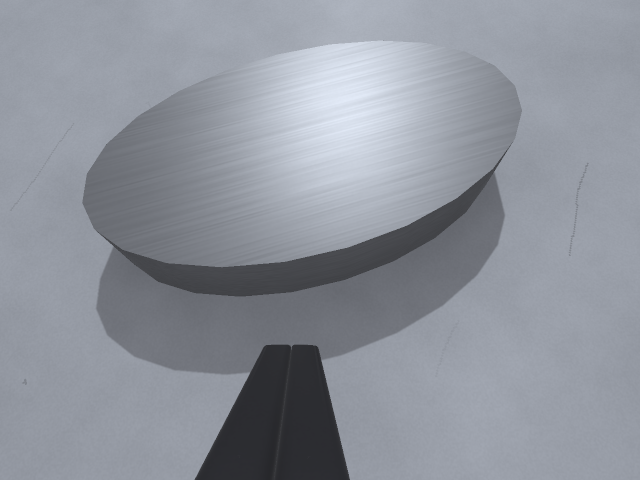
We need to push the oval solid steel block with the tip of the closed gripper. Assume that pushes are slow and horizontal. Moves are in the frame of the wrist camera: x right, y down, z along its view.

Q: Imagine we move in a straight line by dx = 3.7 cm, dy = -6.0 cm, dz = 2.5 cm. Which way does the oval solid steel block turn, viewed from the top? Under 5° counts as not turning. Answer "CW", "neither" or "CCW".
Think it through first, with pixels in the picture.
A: The push goes from (291, 349) to (409, 148).
In the picture, it goes mostly up.
The center of mass is at (311, 166). Projected to the push's height, it's at (310, 149).
The push's line passes right of the center of mass.
Pushing up, right of the center of mass, turns it counterclockwise.
Answer: CCW

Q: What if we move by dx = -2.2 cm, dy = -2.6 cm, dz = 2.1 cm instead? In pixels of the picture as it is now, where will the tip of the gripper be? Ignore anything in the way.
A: (225, 252)
